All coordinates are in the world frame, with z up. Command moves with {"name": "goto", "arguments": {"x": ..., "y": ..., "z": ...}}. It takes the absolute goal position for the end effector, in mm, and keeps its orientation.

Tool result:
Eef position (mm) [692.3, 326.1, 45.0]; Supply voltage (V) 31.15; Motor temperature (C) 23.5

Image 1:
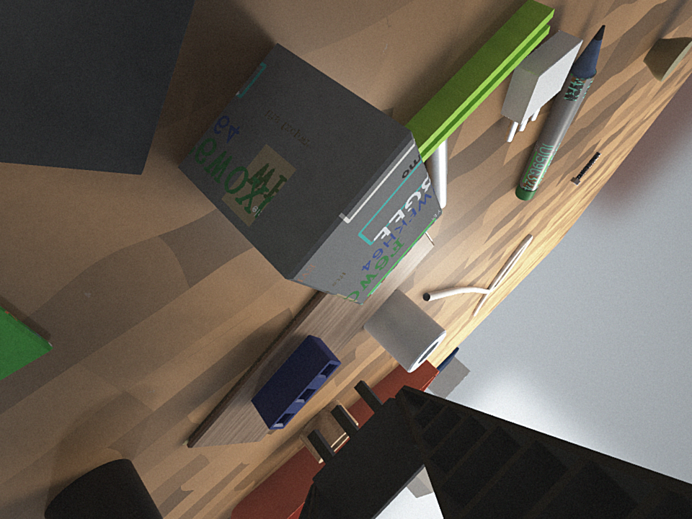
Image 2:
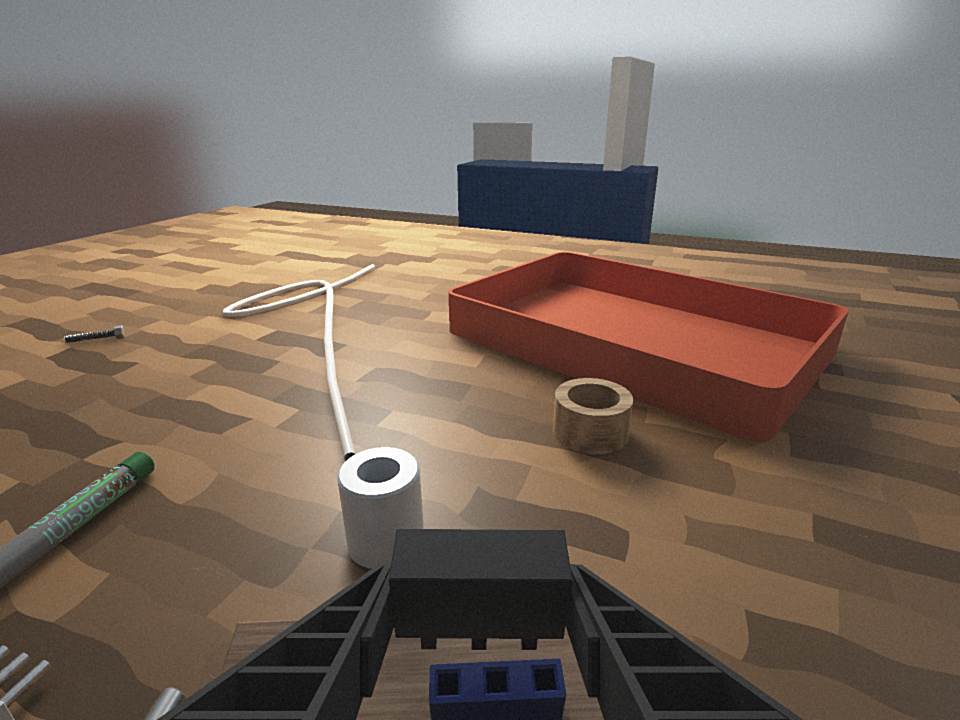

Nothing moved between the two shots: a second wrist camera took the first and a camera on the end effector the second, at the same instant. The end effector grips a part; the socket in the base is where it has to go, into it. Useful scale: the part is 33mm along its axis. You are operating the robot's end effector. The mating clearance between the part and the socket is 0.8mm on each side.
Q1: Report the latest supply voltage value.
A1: 31.15 V

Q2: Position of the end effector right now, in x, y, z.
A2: [692.3, 326.1, 45.0]

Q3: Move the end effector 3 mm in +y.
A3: {"name": "goto", "arguments": {"x": 692.3, "y": 329.1, "z": 45.0}}
